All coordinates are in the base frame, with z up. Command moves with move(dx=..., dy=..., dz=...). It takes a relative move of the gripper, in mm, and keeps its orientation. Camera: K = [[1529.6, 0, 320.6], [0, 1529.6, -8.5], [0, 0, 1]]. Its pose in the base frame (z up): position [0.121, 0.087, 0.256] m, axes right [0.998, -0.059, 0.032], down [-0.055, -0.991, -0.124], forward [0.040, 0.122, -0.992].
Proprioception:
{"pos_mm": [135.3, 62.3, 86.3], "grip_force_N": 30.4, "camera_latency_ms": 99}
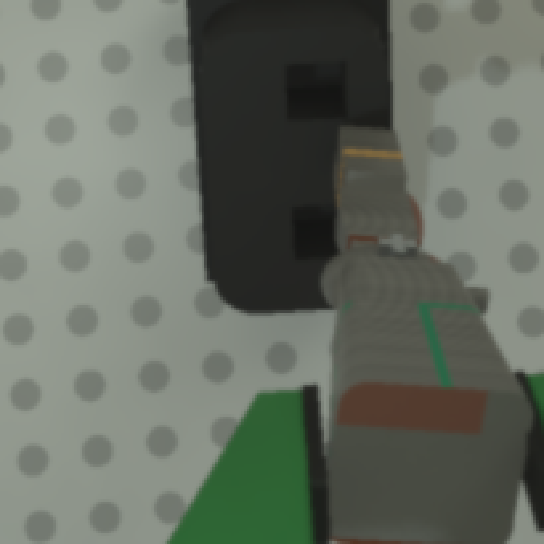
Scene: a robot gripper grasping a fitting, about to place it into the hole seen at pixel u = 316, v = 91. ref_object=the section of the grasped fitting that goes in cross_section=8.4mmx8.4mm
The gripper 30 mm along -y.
move(dx=0.0, dy=-30.0, dz=0.0)
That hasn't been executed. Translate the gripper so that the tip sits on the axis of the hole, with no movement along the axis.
move(dx=-6.7, dy=9.0, dz=4.3)
